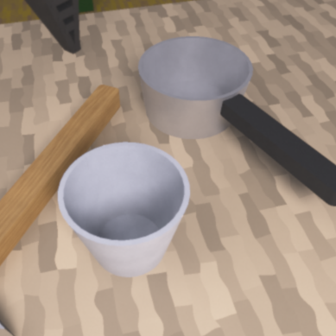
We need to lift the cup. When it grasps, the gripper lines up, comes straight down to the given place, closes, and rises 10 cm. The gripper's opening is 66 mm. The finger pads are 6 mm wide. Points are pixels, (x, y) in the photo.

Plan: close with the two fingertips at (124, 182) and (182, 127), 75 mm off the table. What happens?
The fingers miss it, and close on air.
